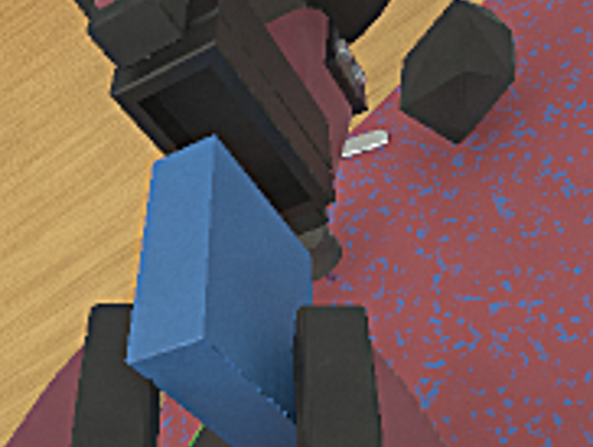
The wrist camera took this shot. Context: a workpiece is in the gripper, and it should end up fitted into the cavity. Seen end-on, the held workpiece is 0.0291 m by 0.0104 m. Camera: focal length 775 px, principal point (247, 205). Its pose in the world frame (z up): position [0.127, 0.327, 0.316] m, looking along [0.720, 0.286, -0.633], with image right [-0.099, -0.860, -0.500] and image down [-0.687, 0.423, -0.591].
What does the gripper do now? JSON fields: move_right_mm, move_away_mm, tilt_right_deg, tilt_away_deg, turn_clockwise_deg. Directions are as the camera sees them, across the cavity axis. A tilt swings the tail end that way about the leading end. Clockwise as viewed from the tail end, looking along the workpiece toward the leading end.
{"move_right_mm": -1.3, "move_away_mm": -2.9, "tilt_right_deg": 0, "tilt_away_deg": 0, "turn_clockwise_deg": -1}

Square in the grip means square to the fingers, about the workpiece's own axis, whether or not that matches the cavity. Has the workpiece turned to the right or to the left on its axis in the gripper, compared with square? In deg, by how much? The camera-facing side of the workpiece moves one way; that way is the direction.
Left, 31 degrees

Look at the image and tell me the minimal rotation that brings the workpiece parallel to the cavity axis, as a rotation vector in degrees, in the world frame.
[0, 0, 0]

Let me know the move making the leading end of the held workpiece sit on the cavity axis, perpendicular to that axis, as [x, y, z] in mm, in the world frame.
[0.0, -0.5, 3.1]

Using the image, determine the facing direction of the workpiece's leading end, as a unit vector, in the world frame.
[0.99, -0.11, -0.02]

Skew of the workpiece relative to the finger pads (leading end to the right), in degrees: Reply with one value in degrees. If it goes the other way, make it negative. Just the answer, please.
1
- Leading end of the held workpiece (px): (236, 209)
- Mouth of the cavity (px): (229, 153)
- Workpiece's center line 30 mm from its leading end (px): (232, 382)
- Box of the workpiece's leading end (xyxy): [153, 133, 310, 273]
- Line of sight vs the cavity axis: 42 degrees
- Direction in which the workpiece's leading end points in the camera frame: [0.01, -0.72, 0.70]
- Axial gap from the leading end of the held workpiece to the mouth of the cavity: 9.5 mm
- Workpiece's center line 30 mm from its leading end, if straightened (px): (232, 382)
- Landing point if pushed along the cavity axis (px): (237, 167)
